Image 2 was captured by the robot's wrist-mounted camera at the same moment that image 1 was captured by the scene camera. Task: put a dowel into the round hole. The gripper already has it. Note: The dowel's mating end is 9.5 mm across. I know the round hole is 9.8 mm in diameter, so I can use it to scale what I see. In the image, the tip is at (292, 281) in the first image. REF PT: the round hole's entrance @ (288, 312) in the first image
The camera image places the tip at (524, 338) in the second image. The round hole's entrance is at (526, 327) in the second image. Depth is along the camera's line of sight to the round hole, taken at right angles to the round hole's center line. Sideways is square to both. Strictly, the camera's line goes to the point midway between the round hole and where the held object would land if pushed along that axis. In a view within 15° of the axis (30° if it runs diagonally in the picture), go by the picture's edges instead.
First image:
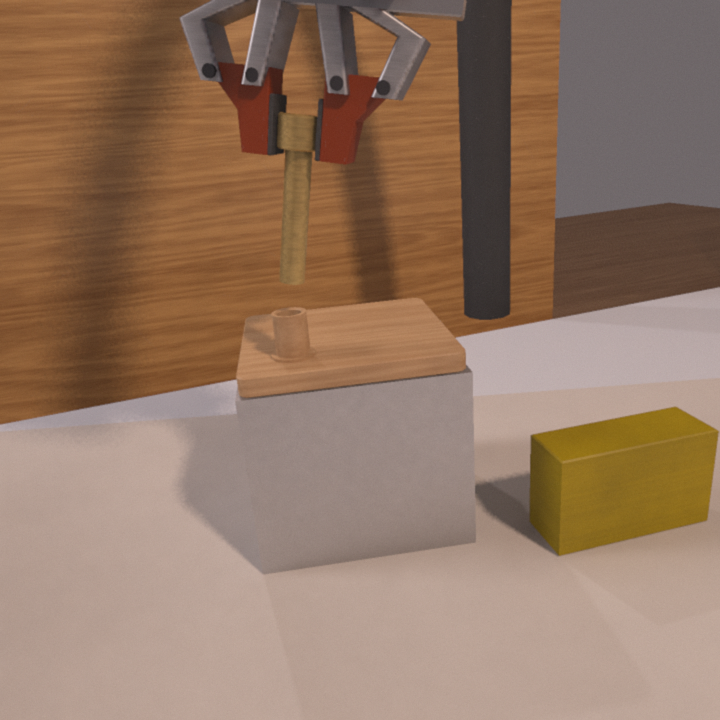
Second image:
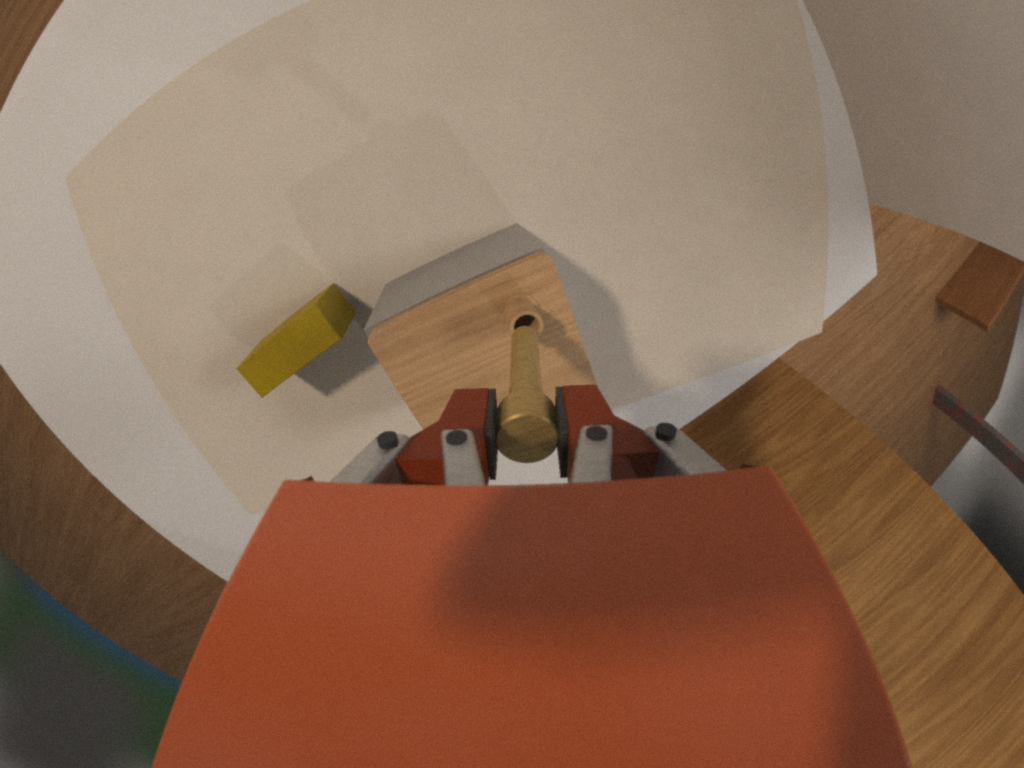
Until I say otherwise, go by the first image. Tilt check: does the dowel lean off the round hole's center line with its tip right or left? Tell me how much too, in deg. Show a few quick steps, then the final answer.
Tip at (292, 281)
50 mm back along its center line: (299, 141)
If it were straight, that would be at (275, 140)
The difference has a component of 23.8 px right
At about 2.89 px/mm, that's 23.8 / 2.89 = 8.2 mm
Its tail end leans asin(8.2 / 50) = 9° that way, so its tip points left
Answer: 9 deg left
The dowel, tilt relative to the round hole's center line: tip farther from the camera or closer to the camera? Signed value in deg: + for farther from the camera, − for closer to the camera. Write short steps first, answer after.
If it were straight, the dowel would be seen about 77° from end-on
It's seen about 74° from end-on
Its tail end leans 77 - 74 = 3° closer to the camera, so its tip points farther from the camera
Answer: 3
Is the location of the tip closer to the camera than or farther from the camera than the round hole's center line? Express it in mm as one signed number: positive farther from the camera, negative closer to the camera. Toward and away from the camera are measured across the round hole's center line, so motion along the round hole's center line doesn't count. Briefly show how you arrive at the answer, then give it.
The first image: tip at (292, 281), round hole at (288, 312)
The second image: tip at (524, 338), round hole at (526, 327)
Let g be the gap along the axis, d the offset away from the first image's camera, and s the offset to the right in the first image
s ≈ 2.6 mm
In the first image it looks 11.4 mm out along the axis: 0.96 g + 0.27 d = 11.4
In the second image it looks 3.2 mm out along the axis: 0.41 g + 0.91 d - 0.05 s = 3.2
Solving: g = 12.4 mm, d = -1.9 mm
Answer: -1.9
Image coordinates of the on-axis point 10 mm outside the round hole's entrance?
(285, 286)
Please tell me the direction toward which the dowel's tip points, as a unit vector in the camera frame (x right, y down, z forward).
[-0.09, 0.92, 0.37]
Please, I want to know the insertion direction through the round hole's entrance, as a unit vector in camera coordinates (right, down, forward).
[0.08, 0.94, 0.34]
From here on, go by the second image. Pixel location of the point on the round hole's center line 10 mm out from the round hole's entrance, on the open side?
(531, 337)
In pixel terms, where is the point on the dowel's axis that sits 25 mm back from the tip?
(525, 371)
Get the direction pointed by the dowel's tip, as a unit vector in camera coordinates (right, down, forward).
[0.02, -0.51, 0.86]
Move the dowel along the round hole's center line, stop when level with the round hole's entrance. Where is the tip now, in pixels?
(518, 325)
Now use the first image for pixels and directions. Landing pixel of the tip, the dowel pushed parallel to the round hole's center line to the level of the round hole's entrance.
(295, 312)
